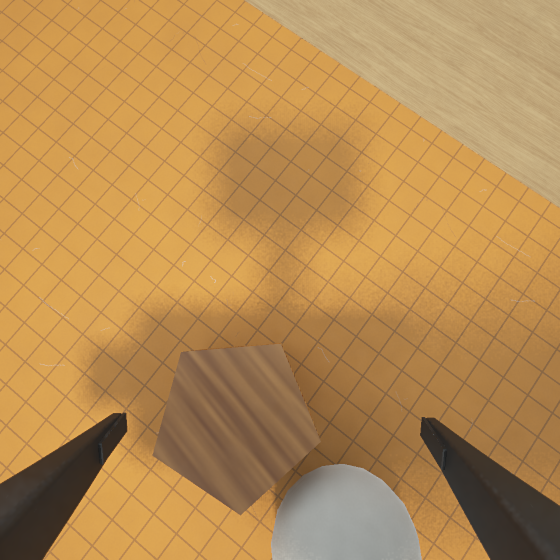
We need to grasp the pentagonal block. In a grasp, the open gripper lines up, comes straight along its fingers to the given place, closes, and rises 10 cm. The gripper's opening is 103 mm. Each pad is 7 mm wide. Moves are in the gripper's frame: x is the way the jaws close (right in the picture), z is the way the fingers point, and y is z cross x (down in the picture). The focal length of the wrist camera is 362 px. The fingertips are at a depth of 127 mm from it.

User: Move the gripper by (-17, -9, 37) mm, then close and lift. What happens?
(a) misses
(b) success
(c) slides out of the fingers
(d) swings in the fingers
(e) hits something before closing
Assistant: b

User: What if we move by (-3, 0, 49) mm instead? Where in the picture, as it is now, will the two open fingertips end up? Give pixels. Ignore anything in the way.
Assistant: (163, 363) and (376, 366)

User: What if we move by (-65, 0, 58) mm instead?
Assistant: (48, 354) and (249, 357)
